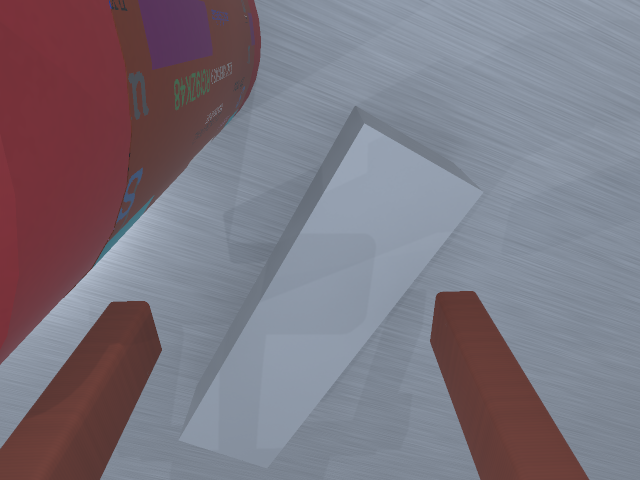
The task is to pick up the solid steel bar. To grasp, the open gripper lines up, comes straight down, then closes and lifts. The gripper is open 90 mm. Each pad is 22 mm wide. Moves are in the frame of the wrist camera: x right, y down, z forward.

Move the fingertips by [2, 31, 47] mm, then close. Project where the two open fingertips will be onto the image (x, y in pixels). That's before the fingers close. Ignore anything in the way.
[205, 374] and [407, 368]

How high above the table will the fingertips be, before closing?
8 mm

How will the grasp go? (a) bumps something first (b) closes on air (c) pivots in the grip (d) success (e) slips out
a

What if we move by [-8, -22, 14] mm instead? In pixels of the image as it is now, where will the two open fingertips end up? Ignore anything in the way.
[150, 257] and [399, 249]

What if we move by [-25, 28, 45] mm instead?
[141, 368] and [346, 362]

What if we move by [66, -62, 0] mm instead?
[359, 136] and [636, 127]

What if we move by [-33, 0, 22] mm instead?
[93, 314] and [328, 307]
